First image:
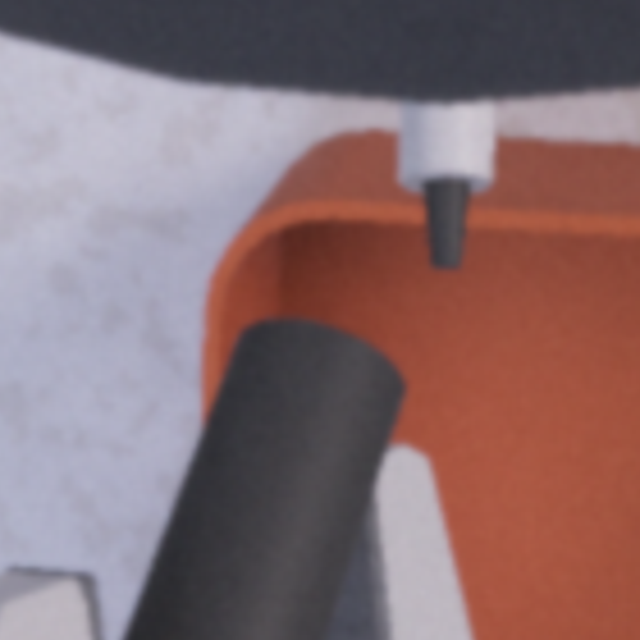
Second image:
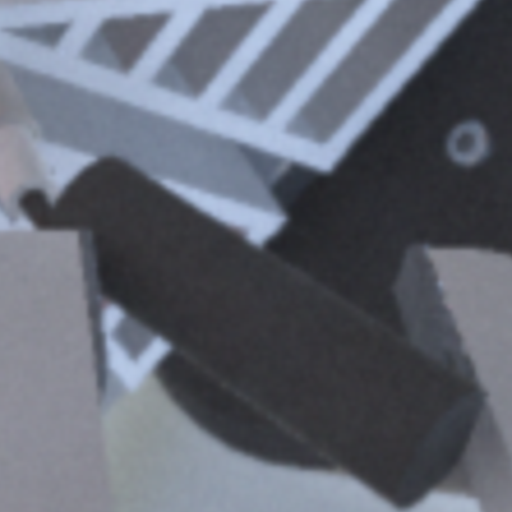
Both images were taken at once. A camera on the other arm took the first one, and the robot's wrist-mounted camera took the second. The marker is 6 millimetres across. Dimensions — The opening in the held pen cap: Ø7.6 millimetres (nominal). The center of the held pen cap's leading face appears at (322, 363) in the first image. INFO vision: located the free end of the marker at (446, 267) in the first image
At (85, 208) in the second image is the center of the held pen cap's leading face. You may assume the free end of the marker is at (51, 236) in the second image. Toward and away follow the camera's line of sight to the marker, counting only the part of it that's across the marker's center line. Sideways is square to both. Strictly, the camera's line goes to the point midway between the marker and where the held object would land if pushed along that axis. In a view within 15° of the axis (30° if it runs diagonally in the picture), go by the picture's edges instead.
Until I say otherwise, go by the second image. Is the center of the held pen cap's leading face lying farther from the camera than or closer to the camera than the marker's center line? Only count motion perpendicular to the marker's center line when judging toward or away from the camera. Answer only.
Closer
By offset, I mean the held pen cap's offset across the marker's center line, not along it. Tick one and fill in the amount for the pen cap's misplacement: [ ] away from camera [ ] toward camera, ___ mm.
Toward camera, 8 mm
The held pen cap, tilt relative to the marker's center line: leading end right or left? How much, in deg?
Left, 23.3 deg
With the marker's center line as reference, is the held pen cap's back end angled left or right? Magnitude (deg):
Right, 23.3 deg
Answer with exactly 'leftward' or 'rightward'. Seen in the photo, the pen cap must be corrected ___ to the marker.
leftward
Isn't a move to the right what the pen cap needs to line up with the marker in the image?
No
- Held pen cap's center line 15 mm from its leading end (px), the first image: (244, 582)
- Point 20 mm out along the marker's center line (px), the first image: (446, 605)
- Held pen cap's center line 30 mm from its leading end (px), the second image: (371, 402)
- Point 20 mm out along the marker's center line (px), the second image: (135, 398)
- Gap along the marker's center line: 5 mm
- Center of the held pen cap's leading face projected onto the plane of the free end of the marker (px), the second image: (63, 169)
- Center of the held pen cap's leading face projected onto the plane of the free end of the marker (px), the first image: (323, 280)
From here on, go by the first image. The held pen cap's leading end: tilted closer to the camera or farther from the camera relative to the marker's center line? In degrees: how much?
Farther, 18.5 deg
